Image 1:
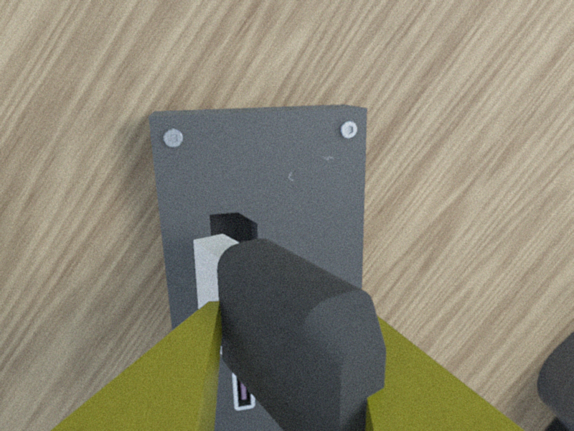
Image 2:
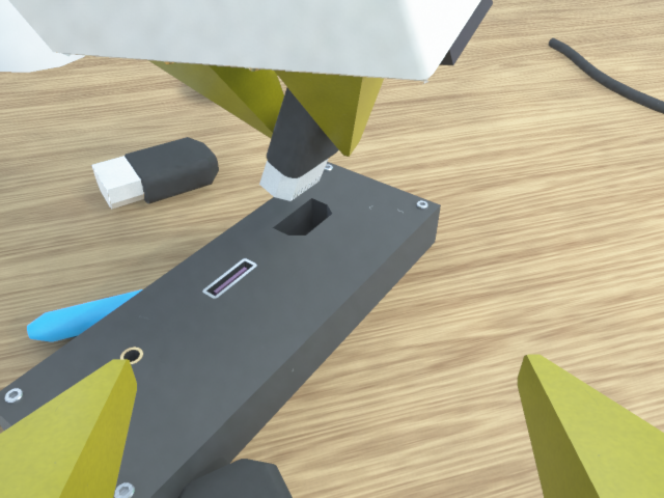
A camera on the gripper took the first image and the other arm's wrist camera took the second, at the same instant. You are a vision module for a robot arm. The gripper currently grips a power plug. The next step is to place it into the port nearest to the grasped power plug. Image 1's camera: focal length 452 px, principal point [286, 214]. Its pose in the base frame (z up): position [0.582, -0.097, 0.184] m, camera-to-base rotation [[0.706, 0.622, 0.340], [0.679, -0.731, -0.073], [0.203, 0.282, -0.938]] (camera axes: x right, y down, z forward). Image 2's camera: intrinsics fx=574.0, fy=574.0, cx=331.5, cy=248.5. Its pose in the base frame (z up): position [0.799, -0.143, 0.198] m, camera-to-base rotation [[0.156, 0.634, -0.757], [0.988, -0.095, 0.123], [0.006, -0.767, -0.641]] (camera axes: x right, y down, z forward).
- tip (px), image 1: [220, 280]
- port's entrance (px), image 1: [235, 254]
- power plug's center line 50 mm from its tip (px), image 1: [353, 389]
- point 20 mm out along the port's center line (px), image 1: [243, 284]
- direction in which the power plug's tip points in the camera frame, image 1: [-0.55, -0.23, 0.81]
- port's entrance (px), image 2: [305, 218]
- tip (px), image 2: [292, 181]
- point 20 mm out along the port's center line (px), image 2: [304, 174]
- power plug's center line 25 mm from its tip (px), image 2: [311, 132]
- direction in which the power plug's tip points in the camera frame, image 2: [-0.30, 0.58, 0.76]
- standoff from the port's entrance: 15 mm
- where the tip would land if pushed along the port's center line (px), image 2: [294, 214]
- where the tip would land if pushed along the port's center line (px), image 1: [216, 257]

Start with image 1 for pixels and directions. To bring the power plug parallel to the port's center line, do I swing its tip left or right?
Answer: right

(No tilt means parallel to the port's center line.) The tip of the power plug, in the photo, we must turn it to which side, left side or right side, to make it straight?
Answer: right

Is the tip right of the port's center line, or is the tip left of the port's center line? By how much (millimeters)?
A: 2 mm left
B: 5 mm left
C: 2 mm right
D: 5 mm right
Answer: B

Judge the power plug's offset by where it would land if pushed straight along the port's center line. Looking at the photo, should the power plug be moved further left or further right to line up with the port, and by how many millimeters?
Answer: Further right, 5 mm
